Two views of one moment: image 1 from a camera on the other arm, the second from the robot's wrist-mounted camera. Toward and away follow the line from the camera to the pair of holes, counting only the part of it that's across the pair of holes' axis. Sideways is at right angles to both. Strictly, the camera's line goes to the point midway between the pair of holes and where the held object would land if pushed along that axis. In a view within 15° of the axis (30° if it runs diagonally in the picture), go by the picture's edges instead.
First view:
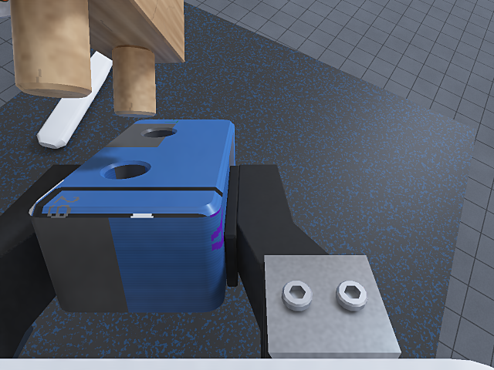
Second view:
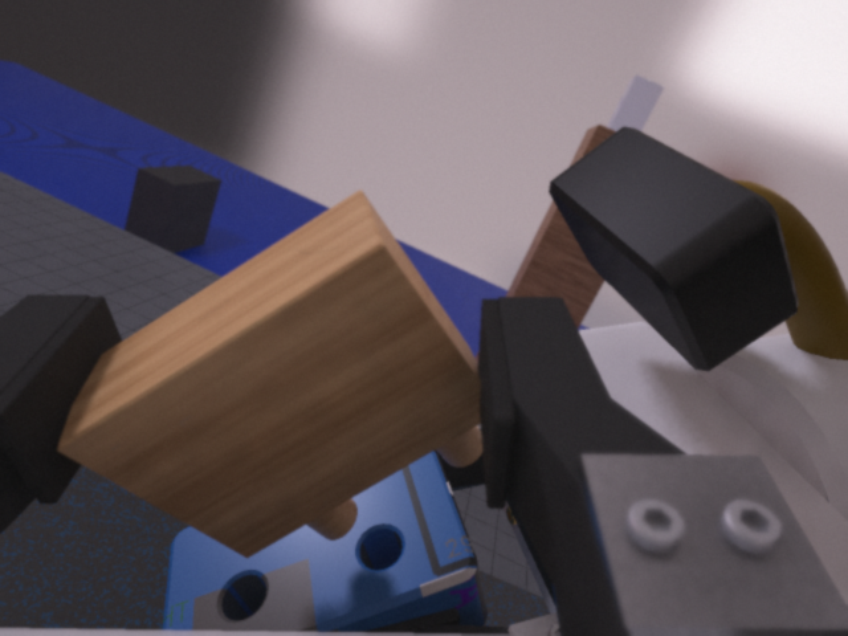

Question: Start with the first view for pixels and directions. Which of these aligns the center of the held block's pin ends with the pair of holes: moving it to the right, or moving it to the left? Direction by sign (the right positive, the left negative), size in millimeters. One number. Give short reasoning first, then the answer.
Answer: Leading end at (105, 107), pair of holes at (145, 147)
Gap along the axis ≈ 14.6 mm
Pushed straight in, it lands at (120, 185)
Its miss has a component of 30.0 px to the left
Scale that way ≈ 4.83 px/mm
Offset = 30.0 / 4.83 = 6.2 mm
=> 6.2
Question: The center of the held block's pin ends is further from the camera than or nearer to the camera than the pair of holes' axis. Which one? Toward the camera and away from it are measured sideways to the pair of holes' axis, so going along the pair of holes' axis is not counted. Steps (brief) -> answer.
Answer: The first view: leading end at (105, 107), pair of holes at (145, 147)
The second view: leading end at (402, 484), pair of holes at (312, 570)
Let g be the gap along the axis, d the offset away from the first view's camera, and s the offset to the right in the first view
s ≈ -6.2 mm
In the first view it looks 7.4 mm out along the axis: 0.95 g + 0.31 d + 0.01 s = 7.4
In the second view it looks 20.9 mm across the axis (right is positive): -1.0 d - 0.03 s = 20.9
Solving: g = 14.6 mm, d = -20.7 mm
=> Nearer
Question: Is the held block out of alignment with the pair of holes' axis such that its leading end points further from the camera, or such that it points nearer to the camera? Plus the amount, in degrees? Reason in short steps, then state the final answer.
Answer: If it were straight, the held block would be seen about 79° from end-on
It's seen about 96° from end-on
Its rear end leans 96 - 79 = 17° further from the camera, so its leading end points nearer to the camera
=> 17° nearer
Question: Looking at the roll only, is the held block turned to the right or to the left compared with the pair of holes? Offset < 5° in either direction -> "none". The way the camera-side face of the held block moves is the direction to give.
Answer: none
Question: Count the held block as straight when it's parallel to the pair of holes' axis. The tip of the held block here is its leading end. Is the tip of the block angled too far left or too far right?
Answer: Too far left
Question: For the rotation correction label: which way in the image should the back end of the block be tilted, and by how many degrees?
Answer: Left, 7°
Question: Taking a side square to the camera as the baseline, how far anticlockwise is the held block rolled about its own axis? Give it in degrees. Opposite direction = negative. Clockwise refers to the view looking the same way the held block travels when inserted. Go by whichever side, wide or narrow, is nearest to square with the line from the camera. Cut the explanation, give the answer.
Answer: -25
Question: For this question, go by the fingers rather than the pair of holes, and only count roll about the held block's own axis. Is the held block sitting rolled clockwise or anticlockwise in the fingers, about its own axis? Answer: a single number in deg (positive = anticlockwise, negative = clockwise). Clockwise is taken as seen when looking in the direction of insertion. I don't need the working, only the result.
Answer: 18
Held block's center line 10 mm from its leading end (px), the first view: (103, 46)
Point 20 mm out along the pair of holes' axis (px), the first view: (132, 62)
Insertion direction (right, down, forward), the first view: [0.00, 0.91, 0.42]
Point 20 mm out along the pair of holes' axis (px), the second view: (280, 513)
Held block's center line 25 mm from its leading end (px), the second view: (325, 413)
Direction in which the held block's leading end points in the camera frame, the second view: [0.46, 0.64, 0.61]
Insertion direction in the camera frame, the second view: [0.15, 0.78, 0.61]
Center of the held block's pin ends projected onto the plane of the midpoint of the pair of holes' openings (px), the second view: (415, 527)
